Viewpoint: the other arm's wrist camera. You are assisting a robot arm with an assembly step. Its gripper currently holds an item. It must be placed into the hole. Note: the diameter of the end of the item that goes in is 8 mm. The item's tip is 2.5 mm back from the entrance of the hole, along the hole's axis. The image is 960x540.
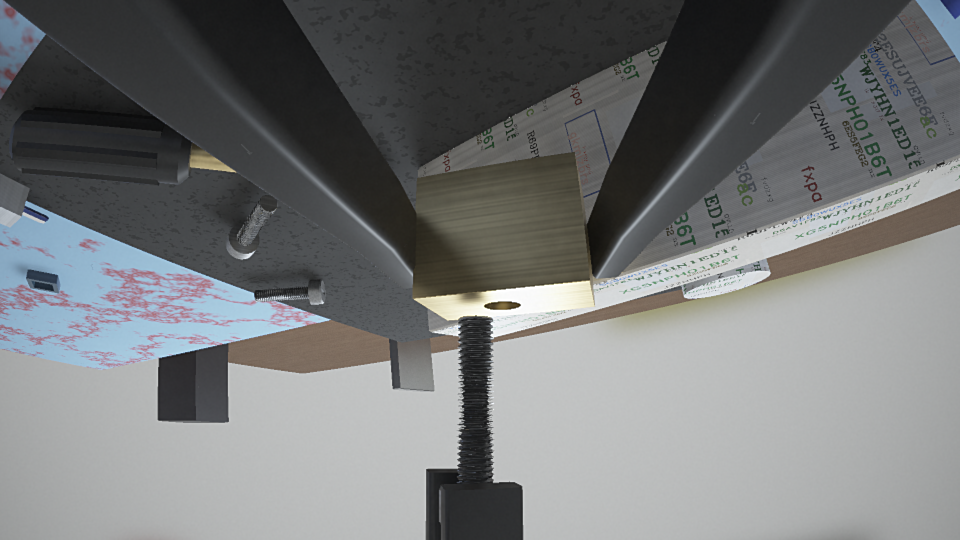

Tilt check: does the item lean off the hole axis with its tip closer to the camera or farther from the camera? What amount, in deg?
3° closer

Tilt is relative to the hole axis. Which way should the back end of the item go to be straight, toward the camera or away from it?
Toward the camera, by 3°.

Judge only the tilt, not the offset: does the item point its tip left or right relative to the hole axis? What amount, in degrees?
1° right

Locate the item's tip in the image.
x=475, y=318

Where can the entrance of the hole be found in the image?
x=502, y=305

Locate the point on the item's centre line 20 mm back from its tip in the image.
x=475, y=410

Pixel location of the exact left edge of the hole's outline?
x=483, y=306

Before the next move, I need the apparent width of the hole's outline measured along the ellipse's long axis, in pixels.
38

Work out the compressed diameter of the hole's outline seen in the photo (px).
10

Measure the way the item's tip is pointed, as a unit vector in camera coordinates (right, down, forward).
[0.00, -0.96, 0.29]

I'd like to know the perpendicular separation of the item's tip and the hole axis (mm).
6
